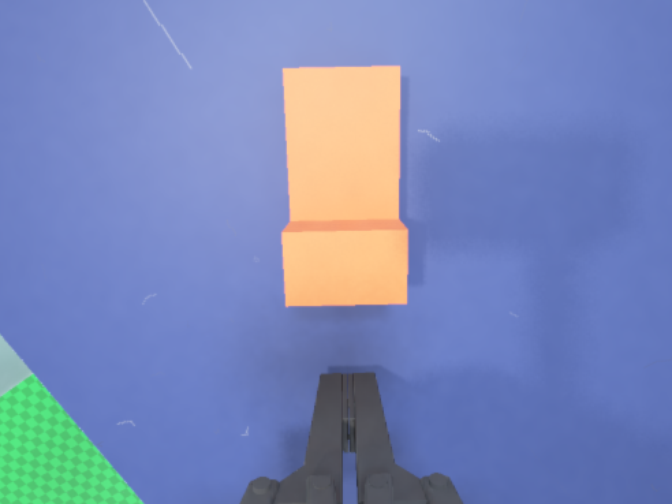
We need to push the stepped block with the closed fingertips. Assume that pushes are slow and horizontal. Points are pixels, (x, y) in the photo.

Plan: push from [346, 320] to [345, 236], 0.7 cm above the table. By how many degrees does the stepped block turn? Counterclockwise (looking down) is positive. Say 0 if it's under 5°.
0

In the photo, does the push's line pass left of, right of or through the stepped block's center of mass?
Through it

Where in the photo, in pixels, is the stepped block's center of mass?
[344, 203]
